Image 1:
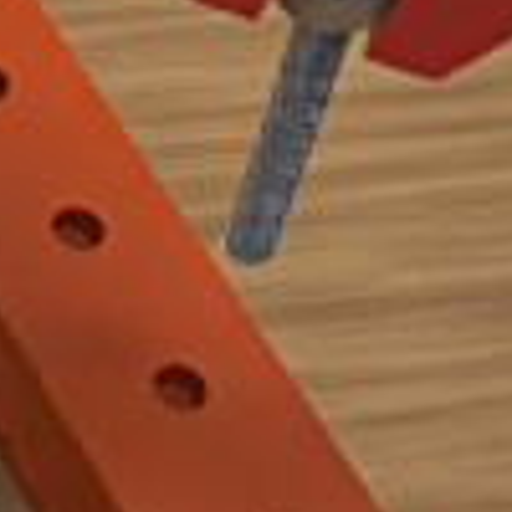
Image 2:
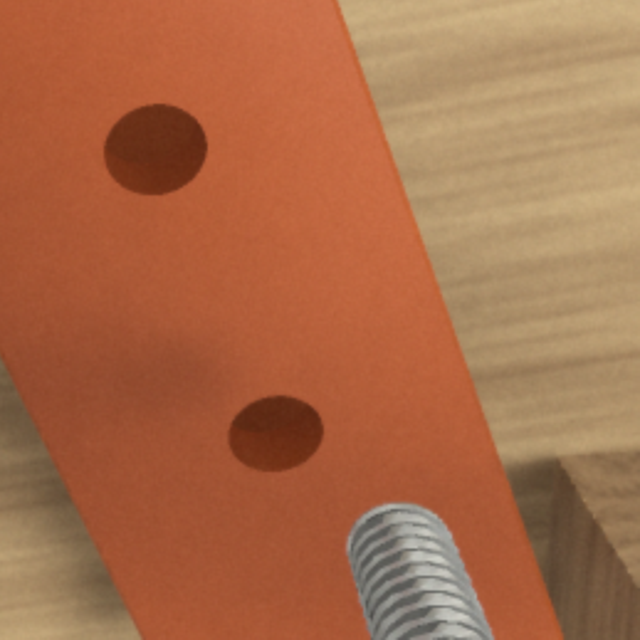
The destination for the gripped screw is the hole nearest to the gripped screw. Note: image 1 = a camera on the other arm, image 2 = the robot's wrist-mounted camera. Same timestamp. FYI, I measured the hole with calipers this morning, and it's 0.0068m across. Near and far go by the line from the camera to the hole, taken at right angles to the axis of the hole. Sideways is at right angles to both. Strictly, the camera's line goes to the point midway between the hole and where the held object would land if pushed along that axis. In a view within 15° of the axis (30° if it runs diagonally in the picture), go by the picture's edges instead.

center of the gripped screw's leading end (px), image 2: (398, 544)
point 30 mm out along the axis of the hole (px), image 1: (278, 245)
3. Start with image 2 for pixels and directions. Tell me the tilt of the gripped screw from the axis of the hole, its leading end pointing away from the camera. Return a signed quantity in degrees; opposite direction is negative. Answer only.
10
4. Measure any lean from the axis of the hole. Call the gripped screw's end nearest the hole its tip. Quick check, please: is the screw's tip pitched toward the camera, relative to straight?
No
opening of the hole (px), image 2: (275, 434)
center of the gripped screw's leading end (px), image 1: (247, 248)
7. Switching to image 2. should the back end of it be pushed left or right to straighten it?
right
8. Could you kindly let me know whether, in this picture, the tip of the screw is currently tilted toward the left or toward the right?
The tip is tilted toward the right.
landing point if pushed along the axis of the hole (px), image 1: (187, 337)
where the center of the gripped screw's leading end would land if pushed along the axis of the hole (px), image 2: (312, 348)
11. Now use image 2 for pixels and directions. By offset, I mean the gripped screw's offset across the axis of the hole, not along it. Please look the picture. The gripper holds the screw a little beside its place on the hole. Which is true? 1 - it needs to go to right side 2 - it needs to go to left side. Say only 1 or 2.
2
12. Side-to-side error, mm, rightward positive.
4.6 mm
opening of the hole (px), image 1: (180, 387)
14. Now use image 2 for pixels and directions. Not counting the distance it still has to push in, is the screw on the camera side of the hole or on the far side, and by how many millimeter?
On the camera side, 6.1 mm.
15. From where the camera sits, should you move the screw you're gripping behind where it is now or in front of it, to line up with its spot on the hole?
Behind
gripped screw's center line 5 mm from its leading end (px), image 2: (416, 597)
